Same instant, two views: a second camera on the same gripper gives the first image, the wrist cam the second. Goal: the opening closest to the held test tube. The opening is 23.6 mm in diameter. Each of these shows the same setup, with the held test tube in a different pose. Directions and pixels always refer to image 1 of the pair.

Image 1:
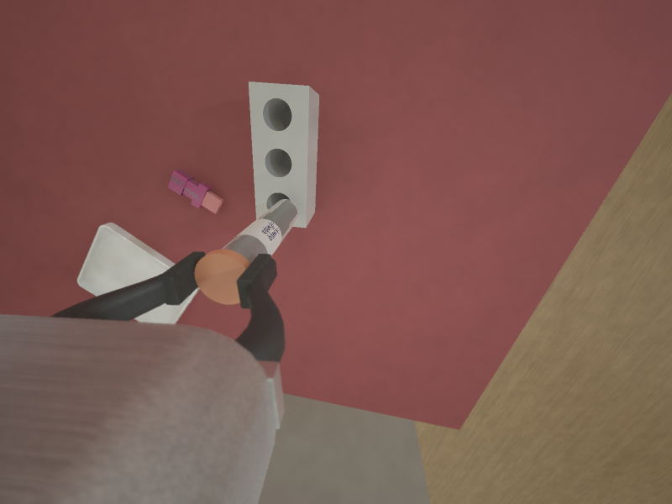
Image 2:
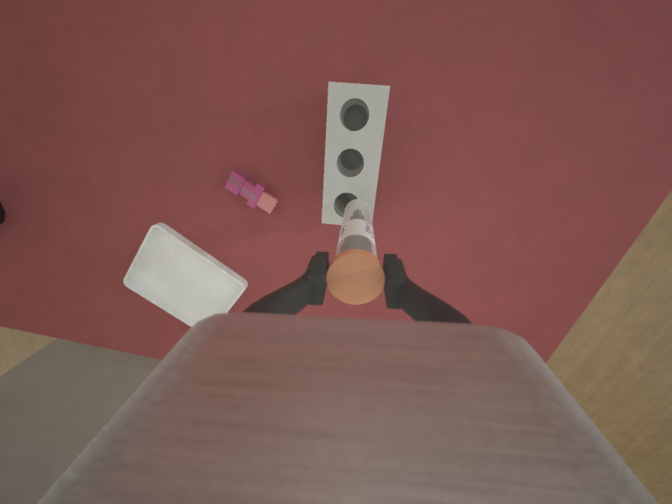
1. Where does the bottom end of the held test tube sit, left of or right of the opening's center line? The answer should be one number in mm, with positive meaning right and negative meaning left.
10.3

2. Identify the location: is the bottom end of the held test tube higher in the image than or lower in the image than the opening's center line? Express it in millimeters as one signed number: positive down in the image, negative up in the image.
2.4
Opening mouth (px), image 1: (279, 205)
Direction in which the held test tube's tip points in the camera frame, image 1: [0.08, -0.42, 0.91]

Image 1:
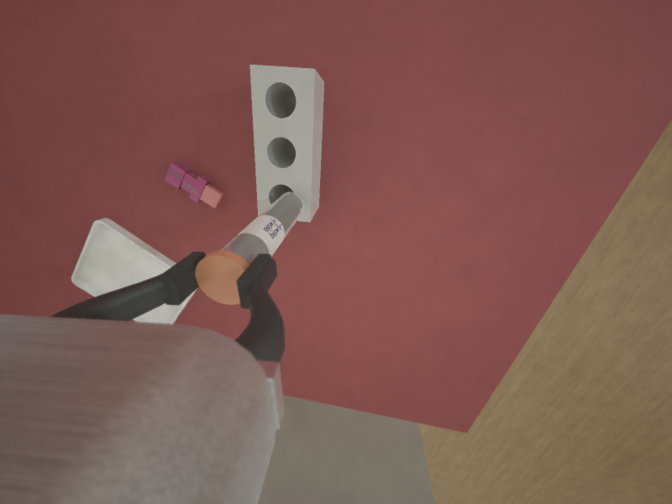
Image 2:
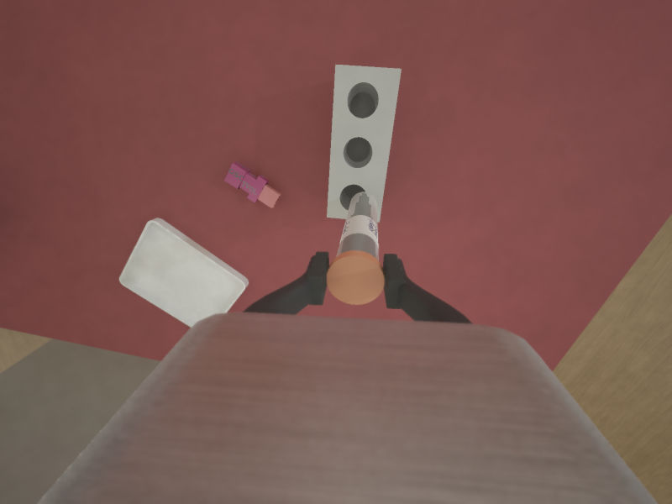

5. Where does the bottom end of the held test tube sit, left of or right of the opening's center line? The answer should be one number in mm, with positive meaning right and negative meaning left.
8.8

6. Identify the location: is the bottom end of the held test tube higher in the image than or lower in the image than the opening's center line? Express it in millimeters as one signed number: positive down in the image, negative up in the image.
4.9
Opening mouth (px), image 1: (282, 198)
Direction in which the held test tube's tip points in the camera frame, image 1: [0.12, -0.47, 0.88]

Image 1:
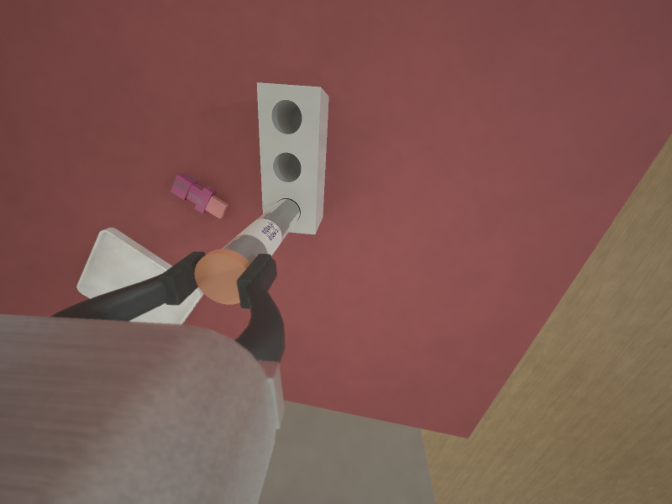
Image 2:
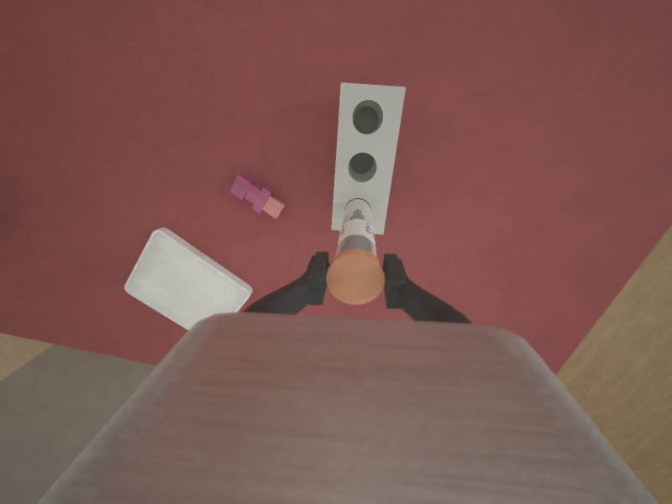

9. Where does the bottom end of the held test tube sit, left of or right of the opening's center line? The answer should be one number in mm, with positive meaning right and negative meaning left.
0.0

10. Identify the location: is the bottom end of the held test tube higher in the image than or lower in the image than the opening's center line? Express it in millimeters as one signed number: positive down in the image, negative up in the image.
0.0
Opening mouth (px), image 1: (287, 211)
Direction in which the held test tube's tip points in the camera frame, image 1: [0.08, -0.42, 0.91]
